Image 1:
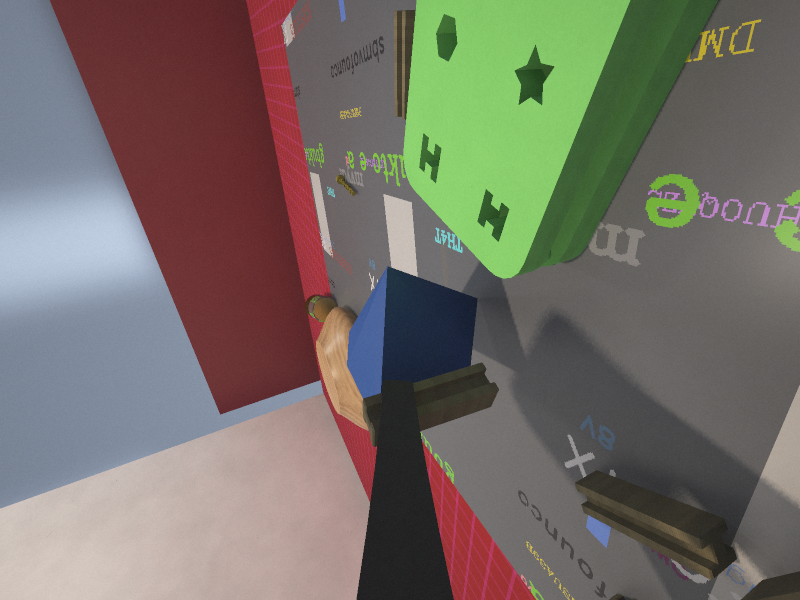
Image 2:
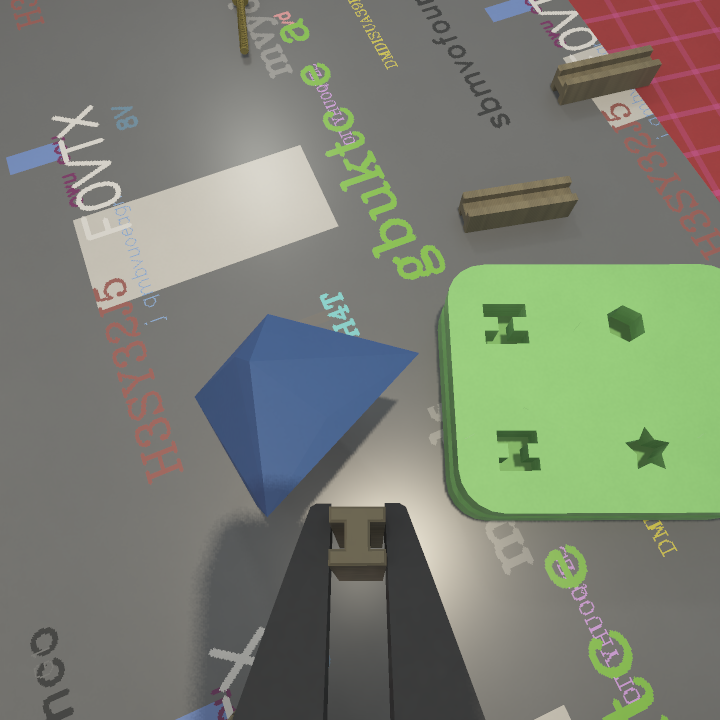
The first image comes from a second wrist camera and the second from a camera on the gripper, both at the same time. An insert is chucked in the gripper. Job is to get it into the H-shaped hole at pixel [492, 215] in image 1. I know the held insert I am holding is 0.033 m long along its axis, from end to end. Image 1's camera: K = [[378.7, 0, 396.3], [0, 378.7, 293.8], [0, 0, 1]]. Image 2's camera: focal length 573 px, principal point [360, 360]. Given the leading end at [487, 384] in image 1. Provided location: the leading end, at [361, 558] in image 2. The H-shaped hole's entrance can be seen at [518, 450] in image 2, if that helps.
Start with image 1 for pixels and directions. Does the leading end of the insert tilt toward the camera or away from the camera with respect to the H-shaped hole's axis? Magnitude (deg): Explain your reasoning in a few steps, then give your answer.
Leading end at [487, 384]
30 mm back along its center line: [379, 419]
If it were straight, that would be at [383, 427]
The difference has a component of 2.4 px away from the camera
At about 1.24 px/mm, that's 2.4 / 1.24 = 1.9 mm
Its back end leans asin(1.9 / 30) = 4° that way, so its leading end points toward the camera
Answer: Toward, 4°
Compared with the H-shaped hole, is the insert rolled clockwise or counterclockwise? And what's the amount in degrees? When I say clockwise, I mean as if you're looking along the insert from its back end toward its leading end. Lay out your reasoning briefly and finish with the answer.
Across its leading end, its midline runs from [479, 371] to [496, 398]
Matched to the H-shaped hole, that would run from [479, 371] to [496, 398]
So it's rolled about 0°
Answer: 0°
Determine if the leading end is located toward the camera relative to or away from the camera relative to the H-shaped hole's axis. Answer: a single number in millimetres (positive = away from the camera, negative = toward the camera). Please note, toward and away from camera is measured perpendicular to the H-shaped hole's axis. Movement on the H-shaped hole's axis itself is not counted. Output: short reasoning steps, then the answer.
Image 1: leading end at [487, 384], H-shaped hole at [492, 215]
Image 2: leading end at [361, 558], H-shaped hole at [518, 450]
Let g be the gap along the axis, d the offset away from image 1's camera, and s the offset downward in image 1
s ≈ 39.7 mm
In image 1 it looks 8.7 mm out along the axis: 0.8 g + 0.58 d - 0.15 s = 8.7
In image 2 it looks -1.4 mm across the axis (down is positive): -0.94 d + 0.34 s = -1.4
Solving: g = 6.8 mm, d = 15.8 mm
Answer: 15.8
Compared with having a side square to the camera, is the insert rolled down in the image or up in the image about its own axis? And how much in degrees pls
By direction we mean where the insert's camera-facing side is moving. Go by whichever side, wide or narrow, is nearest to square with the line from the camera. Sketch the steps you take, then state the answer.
Across its leading end, its midline runs from [479, 371] to [496, 398]
Square to the camera, that would run from [481, 368] to [493, 400]
So it's rolled about 25° up in the image
Answer: Up, 25°
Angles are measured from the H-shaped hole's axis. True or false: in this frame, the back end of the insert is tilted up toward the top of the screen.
True
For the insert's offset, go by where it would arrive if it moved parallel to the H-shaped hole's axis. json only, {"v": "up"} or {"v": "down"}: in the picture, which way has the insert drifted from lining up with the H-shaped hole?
{"v": "down"}
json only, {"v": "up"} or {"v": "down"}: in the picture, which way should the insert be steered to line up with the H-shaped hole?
{"v": "up"}
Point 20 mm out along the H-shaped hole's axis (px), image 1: [419, 232]
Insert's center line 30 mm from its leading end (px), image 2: [357, 537]
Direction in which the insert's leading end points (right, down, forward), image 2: [0.02, 0.42, 0.91]
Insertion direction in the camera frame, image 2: [0.00, 0.34, 0.94]
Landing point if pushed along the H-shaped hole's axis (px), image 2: [360, 559]
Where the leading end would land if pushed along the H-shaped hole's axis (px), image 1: [509, 375]
